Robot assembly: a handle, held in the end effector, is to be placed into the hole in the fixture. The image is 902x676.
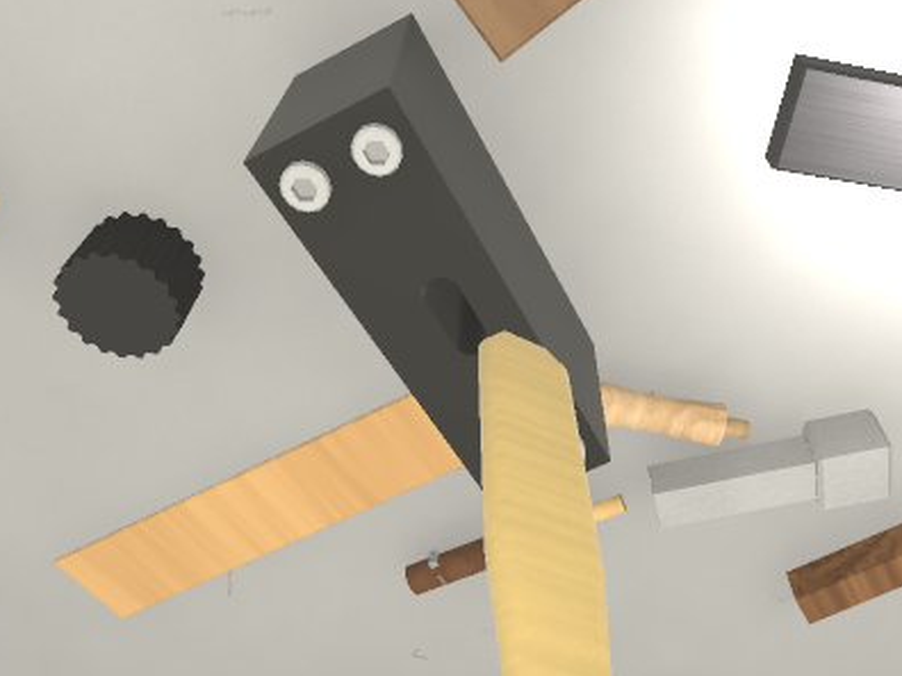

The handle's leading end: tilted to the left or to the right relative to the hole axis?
Left
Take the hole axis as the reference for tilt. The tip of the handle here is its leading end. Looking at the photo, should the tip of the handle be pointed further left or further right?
It should be pointed further right.
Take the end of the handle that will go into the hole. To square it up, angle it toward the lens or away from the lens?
Toward the lens
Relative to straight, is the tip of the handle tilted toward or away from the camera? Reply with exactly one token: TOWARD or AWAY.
AWAY
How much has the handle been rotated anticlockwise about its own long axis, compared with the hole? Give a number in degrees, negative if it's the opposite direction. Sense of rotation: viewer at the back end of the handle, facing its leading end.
35
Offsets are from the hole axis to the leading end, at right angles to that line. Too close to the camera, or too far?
Too close.
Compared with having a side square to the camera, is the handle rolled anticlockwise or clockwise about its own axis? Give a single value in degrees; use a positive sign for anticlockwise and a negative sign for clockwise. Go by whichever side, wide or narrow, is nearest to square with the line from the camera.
-32
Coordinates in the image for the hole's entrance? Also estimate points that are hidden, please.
(456, 317)
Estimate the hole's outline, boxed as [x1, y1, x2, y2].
[423, 277, 488, 354]
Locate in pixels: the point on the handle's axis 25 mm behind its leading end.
(535, 469)
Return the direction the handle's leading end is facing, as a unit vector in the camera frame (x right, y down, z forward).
[-0.14, -0.61, 0.78]
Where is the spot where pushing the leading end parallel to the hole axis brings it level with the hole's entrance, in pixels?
(519, 281)
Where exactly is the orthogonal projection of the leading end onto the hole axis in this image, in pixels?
(451, 386)
